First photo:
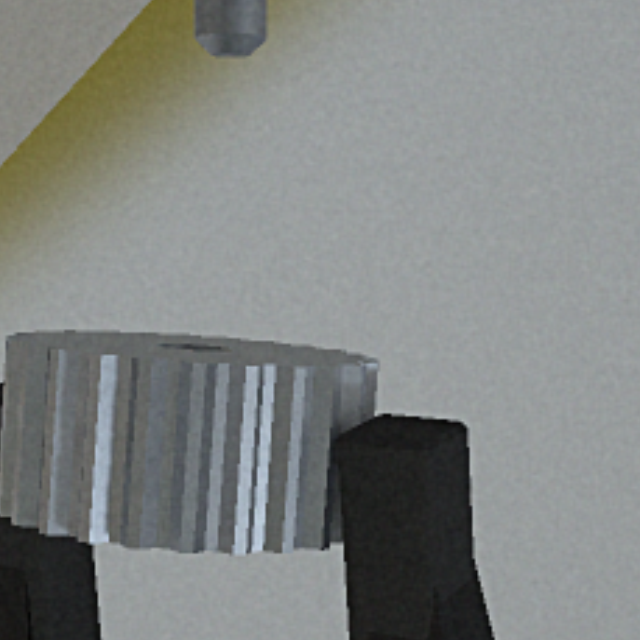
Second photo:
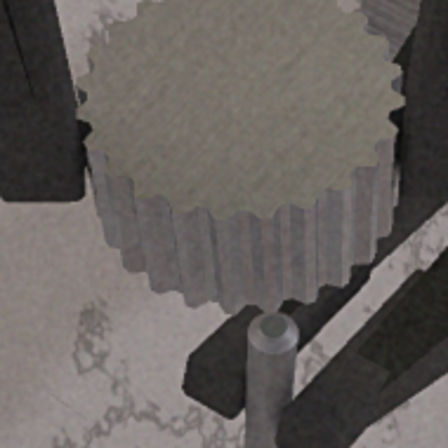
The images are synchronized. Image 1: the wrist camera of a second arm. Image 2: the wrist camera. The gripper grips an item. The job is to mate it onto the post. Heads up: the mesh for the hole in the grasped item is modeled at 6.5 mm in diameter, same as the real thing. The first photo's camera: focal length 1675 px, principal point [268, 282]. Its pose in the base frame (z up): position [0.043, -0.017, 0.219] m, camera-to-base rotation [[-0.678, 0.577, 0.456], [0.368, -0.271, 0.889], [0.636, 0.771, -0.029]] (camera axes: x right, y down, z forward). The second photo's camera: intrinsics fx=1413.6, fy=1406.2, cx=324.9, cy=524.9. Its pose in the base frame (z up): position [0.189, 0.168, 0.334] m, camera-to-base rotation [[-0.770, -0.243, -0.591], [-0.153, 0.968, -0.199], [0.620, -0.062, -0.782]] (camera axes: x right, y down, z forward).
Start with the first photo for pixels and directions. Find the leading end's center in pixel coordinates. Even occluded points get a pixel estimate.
[193, 347]
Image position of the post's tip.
[230, 55]
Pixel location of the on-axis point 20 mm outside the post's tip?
[230, 293]
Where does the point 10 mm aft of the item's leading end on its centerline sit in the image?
[185, 464]
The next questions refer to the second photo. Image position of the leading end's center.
[247, 192]
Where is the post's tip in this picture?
[273, 326]
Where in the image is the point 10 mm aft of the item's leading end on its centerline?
[242, 124]
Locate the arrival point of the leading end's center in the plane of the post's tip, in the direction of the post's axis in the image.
[243, 325]
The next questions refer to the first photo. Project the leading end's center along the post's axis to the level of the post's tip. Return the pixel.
[194, 57]
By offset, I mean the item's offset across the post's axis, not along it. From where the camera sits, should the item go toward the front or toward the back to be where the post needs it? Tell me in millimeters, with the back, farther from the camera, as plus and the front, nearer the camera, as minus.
-2 mm
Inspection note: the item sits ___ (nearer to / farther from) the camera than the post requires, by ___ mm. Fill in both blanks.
Farther from, 2 mm
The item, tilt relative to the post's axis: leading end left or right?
right
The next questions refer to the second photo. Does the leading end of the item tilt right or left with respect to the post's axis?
right
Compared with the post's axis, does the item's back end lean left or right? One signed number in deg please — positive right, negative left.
-4
